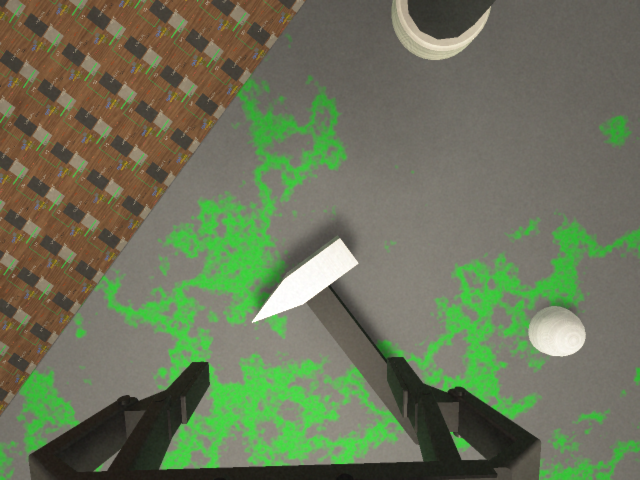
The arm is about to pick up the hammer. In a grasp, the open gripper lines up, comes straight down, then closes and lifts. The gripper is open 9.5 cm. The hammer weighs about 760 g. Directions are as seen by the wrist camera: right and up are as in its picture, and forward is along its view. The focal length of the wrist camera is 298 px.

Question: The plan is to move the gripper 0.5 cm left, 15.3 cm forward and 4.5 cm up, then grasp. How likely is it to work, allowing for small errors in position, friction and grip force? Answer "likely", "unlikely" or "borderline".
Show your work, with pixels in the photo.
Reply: Open fingertips: [258, 264] and [349, 262]
Their height above the table: 0.6 cm
Way in: a finger hits the hammer at [354, 261].
Answer: unlikely
